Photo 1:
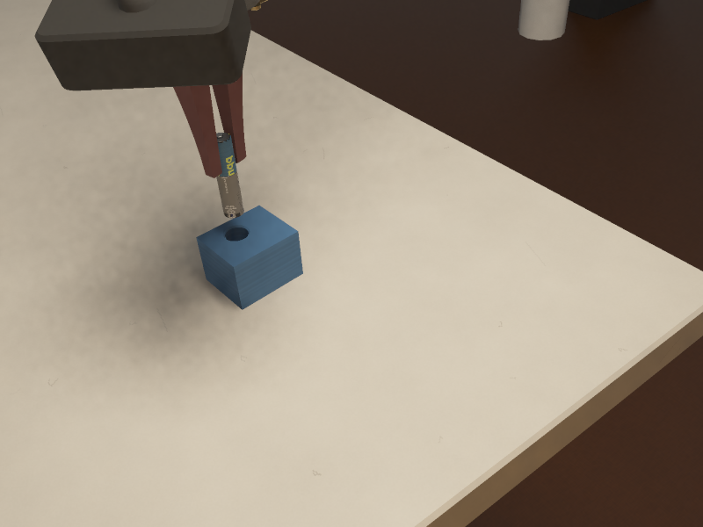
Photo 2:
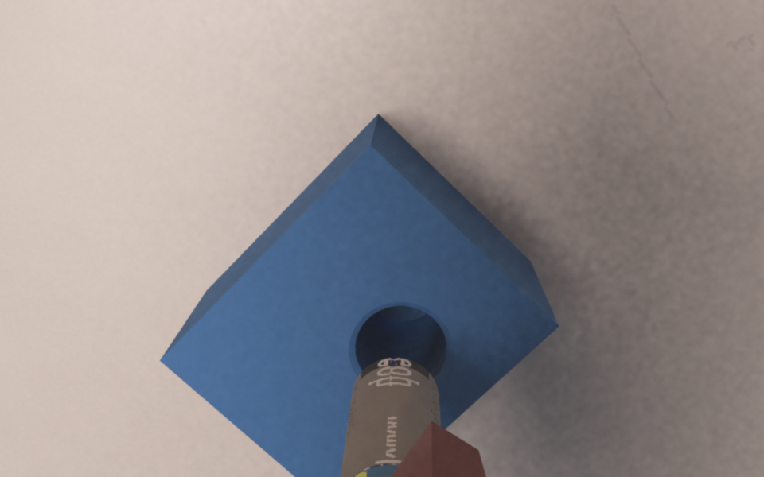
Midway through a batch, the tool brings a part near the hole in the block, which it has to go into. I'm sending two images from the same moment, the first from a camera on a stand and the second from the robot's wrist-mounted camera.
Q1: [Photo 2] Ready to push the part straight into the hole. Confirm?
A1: Yes. It's lined up and straight, so guide it straight in.
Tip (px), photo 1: [234, 212]
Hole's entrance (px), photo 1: [236, 233]
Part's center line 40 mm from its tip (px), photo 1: [221, 144]
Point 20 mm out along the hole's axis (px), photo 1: [230, 201]
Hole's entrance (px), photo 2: [400, 351]
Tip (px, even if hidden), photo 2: [395, 396]
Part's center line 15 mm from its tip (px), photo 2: [393, 459]
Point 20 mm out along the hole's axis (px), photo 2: [399, 420]
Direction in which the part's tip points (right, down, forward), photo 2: [0.03, -0.27, 0.96]
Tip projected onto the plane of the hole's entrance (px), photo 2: [396, 355]
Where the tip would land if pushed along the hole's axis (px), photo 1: [237, 232]
